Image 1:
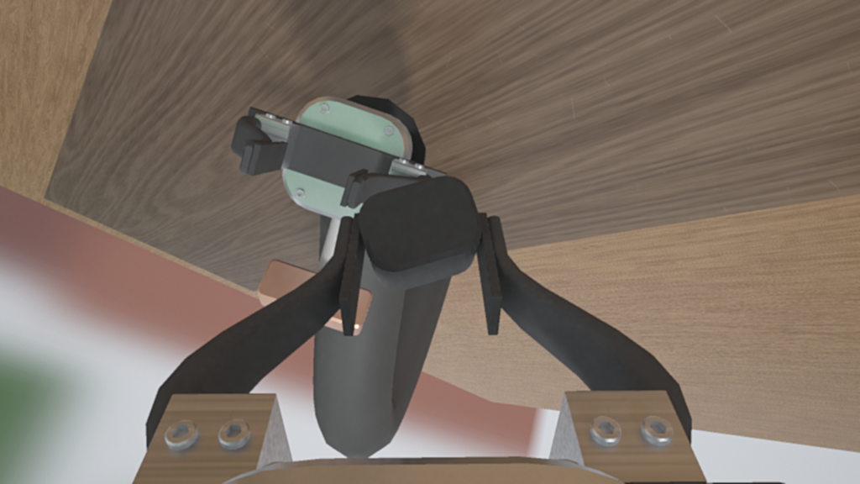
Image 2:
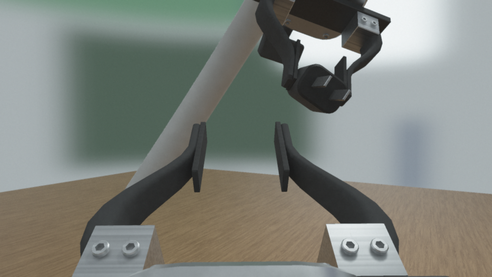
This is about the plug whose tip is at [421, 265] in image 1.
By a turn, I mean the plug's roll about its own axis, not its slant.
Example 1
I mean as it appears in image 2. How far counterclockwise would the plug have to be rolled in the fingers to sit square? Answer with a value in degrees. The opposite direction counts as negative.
+16
